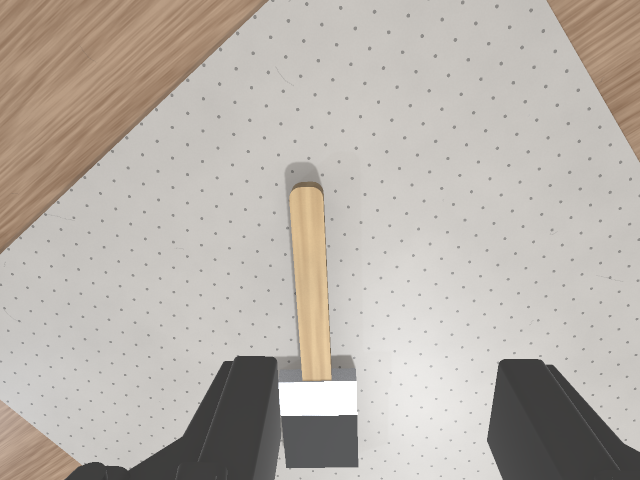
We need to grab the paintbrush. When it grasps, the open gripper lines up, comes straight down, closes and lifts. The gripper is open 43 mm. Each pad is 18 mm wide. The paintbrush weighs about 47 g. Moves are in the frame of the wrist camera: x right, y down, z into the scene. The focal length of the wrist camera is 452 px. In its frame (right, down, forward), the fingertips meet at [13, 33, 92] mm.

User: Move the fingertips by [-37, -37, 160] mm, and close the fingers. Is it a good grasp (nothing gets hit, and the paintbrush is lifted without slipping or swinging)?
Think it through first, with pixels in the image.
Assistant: Open fingertips: [239, 231] and [316, 231]
Their height above the table: 7 mm
Way in: a finger hits the paintbrush at [317, 251].
Answer: No.

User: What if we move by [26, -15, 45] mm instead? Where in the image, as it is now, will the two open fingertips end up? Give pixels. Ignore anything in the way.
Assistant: [378, 296] and [522, 297]

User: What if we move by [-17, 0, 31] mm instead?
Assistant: [228, 358] and [385, 360]

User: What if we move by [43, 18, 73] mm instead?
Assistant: [415, 377] and [535, 379]

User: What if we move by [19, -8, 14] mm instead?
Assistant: [365, 346] and [551, 347]

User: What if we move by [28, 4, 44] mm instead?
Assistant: [384, 362] and [529, 363]

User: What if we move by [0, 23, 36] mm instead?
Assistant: [290, 434] and [442, 437]
